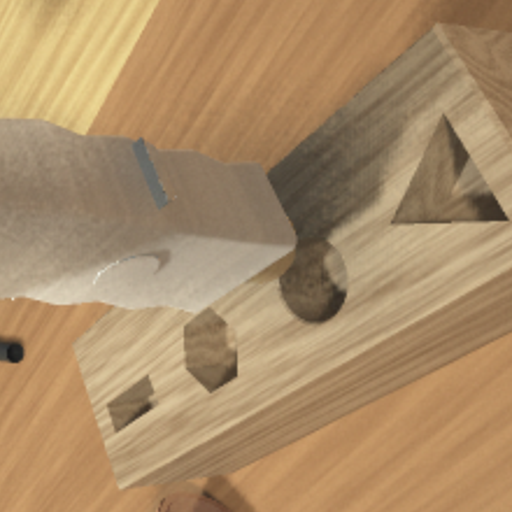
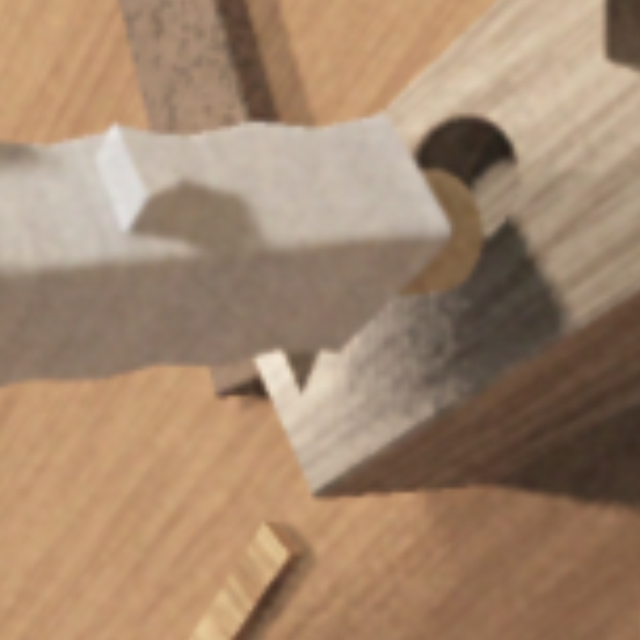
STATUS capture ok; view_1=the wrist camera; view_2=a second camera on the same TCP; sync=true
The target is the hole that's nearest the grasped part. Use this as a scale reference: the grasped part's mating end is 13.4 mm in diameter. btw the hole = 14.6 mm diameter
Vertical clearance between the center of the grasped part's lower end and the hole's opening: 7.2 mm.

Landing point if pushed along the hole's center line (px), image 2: (484, 233)
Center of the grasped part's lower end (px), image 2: (438, 231)

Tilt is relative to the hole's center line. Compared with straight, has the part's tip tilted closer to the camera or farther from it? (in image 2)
Closer to the camera.

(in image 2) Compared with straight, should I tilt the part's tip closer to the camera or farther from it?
Farther from the camera.
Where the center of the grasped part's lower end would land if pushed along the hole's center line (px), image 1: (295, 243)
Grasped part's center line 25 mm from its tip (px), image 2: (240, 249)
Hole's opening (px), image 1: (310, 279)

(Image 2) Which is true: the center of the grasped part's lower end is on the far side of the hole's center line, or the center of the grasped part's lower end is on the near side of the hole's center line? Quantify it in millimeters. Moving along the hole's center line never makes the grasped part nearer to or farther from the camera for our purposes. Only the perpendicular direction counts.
Near side, 4.0 mm

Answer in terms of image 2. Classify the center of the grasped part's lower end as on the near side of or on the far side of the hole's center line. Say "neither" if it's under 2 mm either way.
Near side
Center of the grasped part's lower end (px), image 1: (264, 244)
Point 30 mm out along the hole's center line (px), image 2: (256, 168)
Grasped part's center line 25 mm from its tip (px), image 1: (162, 231)

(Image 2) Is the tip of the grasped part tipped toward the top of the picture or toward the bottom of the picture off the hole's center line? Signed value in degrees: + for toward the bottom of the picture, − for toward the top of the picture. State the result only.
-6.3

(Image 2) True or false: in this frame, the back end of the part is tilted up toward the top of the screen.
False
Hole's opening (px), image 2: (459, 181)
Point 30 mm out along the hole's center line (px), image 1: (170, 285)

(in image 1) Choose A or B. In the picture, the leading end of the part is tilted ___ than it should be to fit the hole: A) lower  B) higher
A

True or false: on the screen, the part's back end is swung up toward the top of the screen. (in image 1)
True
